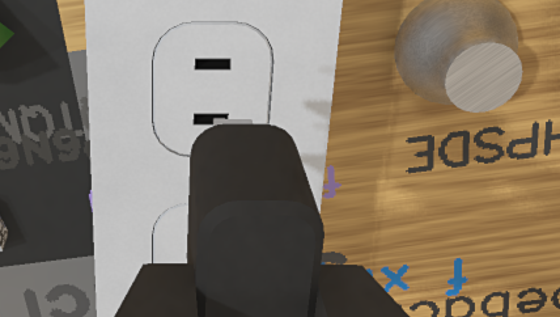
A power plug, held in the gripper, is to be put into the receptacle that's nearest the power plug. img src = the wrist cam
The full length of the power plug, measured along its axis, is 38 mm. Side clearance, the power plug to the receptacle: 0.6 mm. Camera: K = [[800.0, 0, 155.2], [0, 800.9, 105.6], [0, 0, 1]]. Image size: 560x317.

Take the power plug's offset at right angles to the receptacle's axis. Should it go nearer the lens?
No
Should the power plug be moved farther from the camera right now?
Yes
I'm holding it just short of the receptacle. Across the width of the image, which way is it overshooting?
To the right.
